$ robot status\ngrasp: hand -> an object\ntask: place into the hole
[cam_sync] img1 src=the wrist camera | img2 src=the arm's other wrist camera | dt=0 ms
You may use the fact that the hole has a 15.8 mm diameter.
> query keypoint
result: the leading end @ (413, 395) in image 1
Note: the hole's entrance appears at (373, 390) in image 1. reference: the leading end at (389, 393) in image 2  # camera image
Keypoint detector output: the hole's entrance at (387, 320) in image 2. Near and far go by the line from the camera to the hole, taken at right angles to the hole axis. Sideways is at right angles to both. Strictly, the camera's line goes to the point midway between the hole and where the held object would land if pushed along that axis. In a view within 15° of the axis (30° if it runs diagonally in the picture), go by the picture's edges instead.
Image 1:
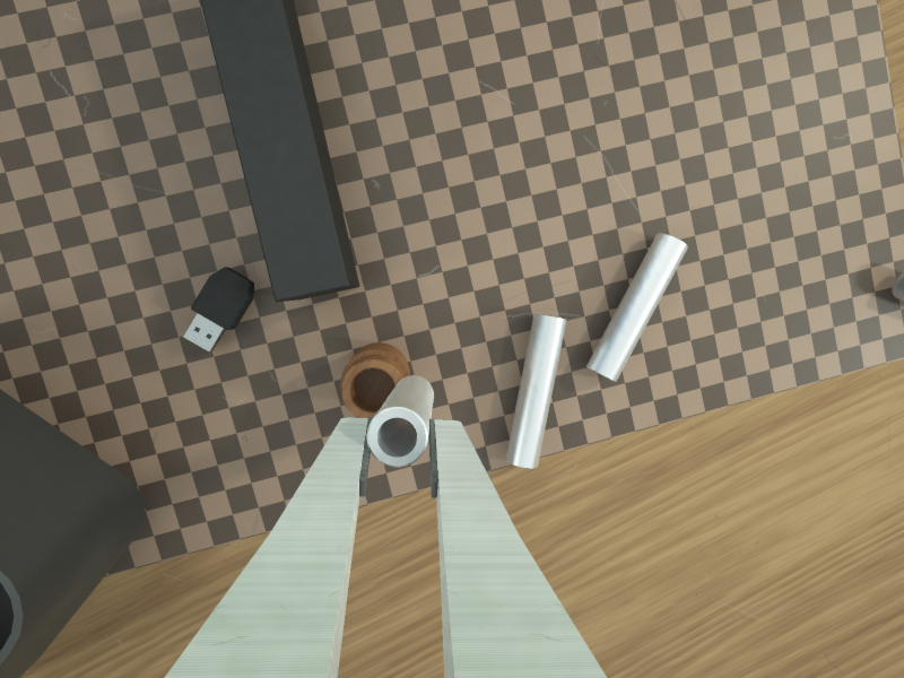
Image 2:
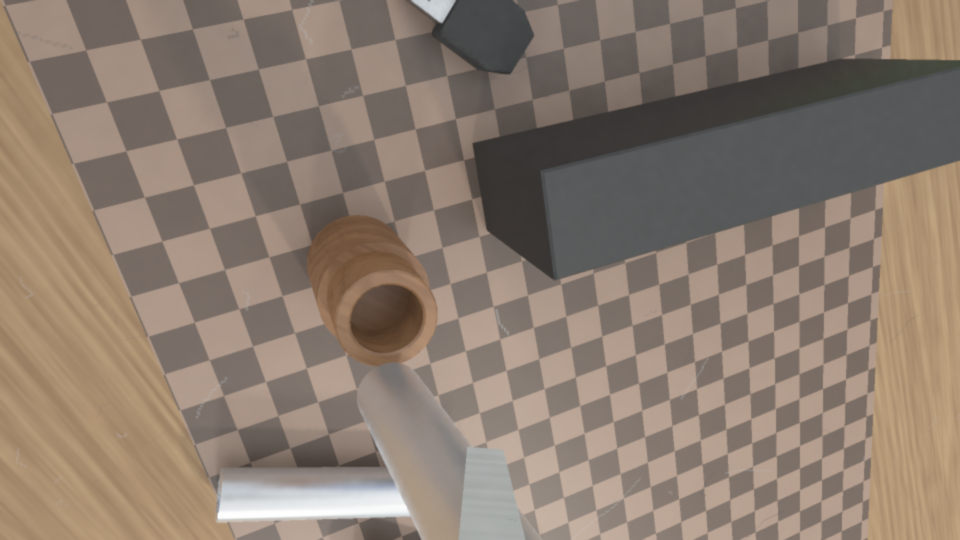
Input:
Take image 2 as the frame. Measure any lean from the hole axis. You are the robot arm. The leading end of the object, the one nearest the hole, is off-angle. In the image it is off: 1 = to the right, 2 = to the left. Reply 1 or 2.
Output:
2
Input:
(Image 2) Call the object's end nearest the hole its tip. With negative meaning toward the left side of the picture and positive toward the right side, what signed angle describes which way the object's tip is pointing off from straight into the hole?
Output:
-4°
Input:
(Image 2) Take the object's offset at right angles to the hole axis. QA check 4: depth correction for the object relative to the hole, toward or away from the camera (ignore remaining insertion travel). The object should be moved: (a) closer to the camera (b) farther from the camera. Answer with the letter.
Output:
a
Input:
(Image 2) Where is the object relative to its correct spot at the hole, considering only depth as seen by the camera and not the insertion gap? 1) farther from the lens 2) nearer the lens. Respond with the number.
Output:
1
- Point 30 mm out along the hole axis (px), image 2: (423, 385)
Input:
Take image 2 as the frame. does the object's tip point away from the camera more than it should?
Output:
yes
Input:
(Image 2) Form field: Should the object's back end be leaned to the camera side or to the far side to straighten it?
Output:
The back end should be leaned 3° to the far side.
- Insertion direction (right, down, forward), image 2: [-0.32, -0.30, 0.90]
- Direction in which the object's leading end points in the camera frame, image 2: [-0.37, -0.23, 0.90]
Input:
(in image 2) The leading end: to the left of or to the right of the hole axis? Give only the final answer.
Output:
Left
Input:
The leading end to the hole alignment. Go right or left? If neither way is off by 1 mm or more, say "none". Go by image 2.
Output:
Right
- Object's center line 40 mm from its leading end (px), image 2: (453, 498)
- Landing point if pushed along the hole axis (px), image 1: (413, 392)
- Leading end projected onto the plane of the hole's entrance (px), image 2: (384, 380)
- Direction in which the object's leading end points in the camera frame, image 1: [-0.02, -0.04, 1.00]
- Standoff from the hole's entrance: 6.0 mm
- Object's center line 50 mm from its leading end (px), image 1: (402, 424)
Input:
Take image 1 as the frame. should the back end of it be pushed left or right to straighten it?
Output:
right
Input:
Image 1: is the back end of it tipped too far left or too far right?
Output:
left
